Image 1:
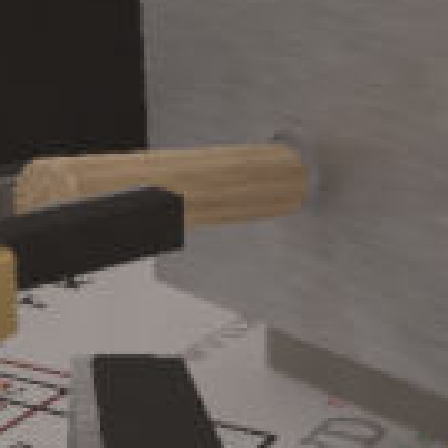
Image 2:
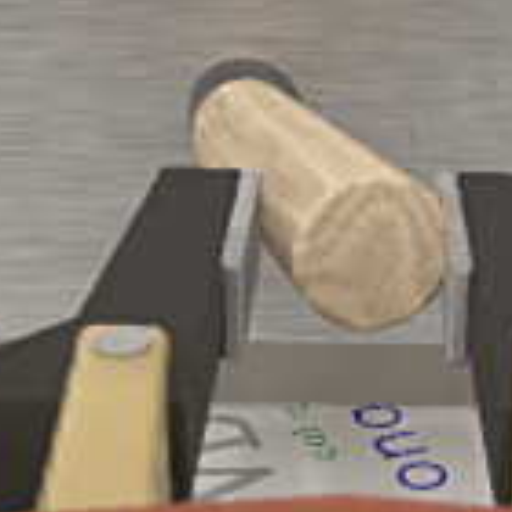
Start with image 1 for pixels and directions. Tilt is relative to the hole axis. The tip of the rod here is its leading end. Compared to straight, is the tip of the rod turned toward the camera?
No
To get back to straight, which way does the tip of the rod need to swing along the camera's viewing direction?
Toward the camera
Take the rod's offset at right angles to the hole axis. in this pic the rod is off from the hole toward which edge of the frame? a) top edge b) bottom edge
b
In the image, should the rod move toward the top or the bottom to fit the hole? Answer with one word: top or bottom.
top
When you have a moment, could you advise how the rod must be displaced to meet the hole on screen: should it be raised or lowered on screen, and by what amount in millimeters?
Raised, 1 mm
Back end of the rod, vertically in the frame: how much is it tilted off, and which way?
5°, up
